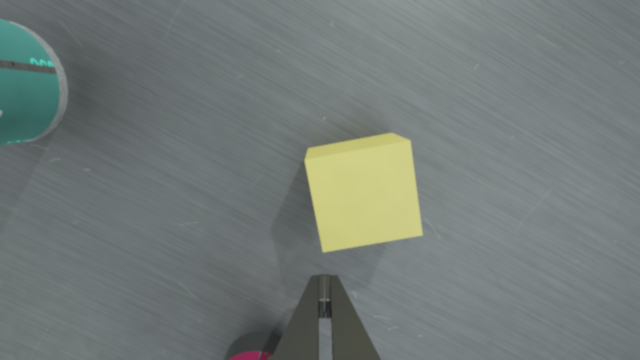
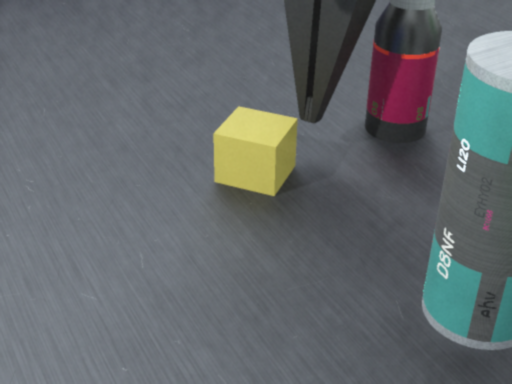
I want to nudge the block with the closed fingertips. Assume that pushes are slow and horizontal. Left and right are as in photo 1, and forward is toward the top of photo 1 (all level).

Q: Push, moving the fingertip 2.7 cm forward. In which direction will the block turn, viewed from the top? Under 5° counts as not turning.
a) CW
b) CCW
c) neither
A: a
